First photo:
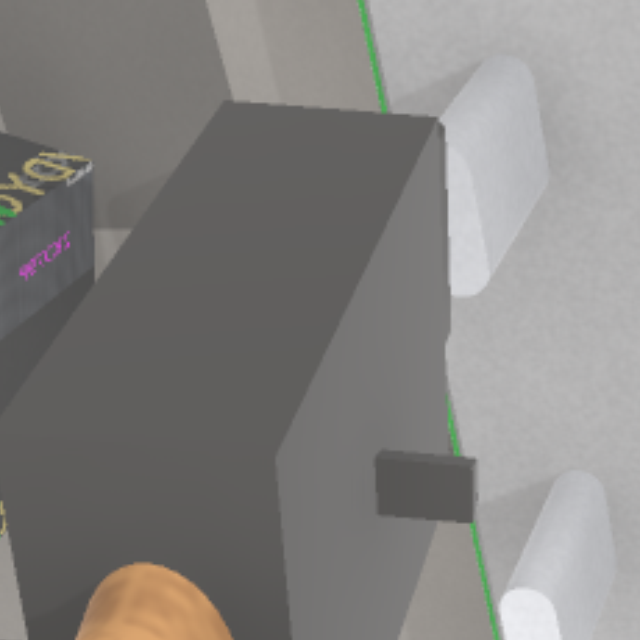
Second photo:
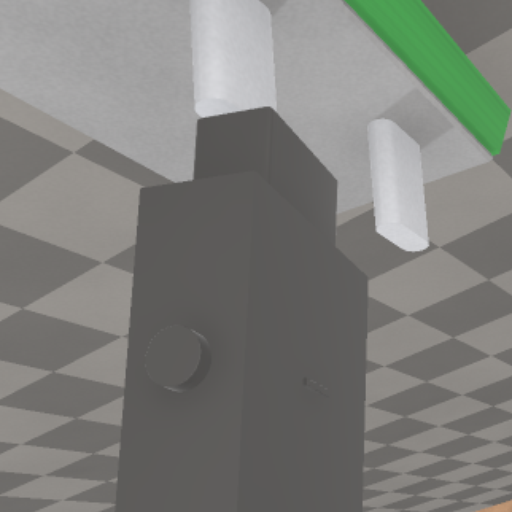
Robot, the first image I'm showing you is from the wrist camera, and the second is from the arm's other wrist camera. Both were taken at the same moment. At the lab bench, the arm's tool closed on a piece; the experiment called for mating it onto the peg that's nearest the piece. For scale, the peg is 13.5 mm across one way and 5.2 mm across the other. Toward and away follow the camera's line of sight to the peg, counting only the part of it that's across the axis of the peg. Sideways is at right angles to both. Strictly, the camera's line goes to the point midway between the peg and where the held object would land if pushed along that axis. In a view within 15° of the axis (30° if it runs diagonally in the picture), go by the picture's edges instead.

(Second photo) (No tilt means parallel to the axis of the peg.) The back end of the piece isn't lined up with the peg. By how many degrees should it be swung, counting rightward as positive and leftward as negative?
+6°
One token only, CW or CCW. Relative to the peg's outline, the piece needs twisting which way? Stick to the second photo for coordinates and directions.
CCW
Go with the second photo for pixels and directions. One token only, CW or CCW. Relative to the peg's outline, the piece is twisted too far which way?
CW
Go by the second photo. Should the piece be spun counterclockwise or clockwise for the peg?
Counterclockwise
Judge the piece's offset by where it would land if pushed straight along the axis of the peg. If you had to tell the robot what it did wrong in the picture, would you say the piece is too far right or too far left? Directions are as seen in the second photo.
I'd say it's too far right.
